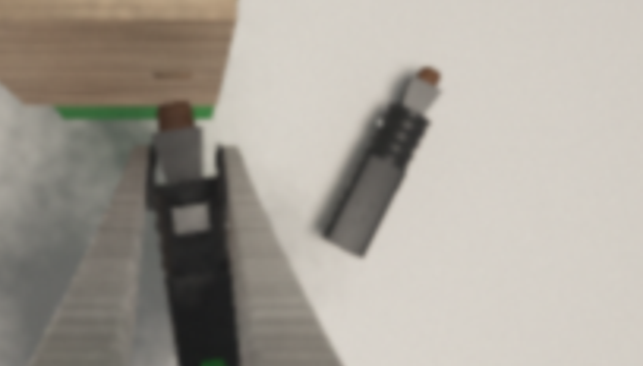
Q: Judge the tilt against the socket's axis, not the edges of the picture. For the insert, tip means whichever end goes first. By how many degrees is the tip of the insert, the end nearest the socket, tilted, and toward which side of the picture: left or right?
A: 9° to the left

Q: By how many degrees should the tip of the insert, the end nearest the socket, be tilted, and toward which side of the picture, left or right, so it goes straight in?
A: 9° to the right

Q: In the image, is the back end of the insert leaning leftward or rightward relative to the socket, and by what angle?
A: Rightward, 9°

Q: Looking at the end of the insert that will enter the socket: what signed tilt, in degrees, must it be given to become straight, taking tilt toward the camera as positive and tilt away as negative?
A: -6°

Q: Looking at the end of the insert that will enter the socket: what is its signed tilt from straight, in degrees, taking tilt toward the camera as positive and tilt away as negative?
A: 6°
